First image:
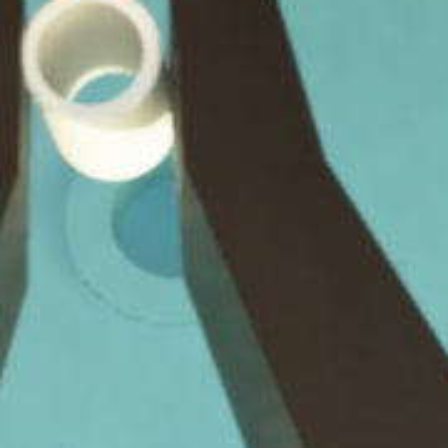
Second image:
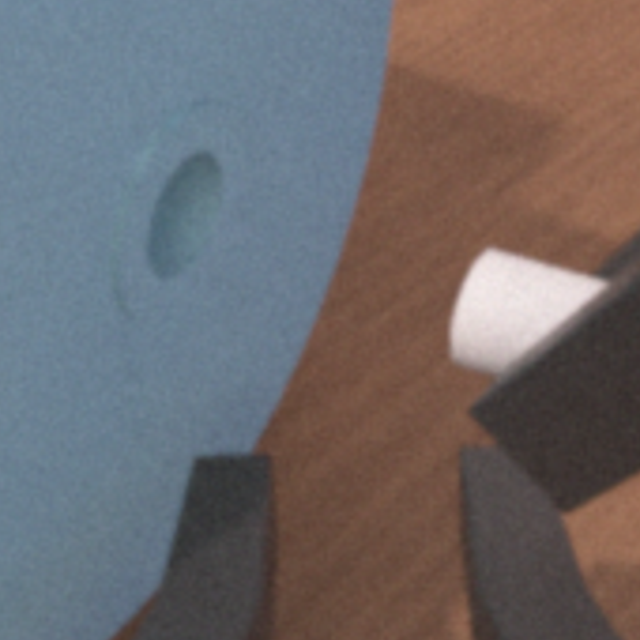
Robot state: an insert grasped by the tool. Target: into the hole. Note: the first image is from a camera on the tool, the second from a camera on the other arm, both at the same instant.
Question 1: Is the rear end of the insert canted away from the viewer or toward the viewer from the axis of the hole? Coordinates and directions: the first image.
toward
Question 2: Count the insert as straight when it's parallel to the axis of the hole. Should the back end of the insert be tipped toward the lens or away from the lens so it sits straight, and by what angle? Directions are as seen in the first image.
Away from the lens, 6°
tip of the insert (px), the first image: x=114, y=117
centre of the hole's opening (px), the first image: x=174, y=215
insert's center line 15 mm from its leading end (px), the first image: x=99, y=77
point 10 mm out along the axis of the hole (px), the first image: x=167, y=189
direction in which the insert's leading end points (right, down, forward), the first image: [0.11, 0.34, 0.93]
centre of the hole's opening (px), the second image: x=186, y=216
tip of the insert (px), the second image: x=476, y=307
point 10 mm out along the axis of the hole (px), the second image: x=261, y=246
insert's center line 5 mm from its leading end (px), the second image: x=519, y=321
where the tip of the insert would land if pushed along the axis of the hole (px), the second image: x=204, y=200
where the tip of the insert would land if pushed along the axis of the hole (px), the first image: x=143, y=216
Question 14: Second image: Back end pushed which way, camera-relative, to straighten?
Away from the camera.
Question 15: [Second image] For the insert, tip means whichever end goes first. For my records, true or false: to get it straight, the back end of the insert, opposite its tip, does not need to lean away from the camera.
False
